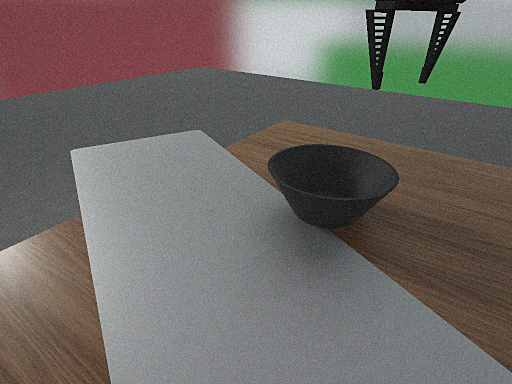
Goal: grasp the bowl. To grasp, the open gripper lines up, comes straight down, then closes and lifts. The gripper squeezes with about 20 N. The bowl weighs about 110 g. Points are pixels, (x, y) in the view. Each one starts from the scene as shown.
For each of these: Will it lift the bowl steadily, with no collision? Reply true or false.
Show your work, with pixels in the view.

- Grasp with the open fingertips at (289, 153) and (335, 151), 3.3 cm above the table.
Way in: clear.
Between the pads: nothing. They close 1.3 cm to the side of it.
Answer: false

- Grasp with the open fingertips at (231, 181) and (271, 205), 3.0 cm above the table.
Way in: clear.
Between the pads: nothing. They close 0.9 cm to the side of it.
Answer: false
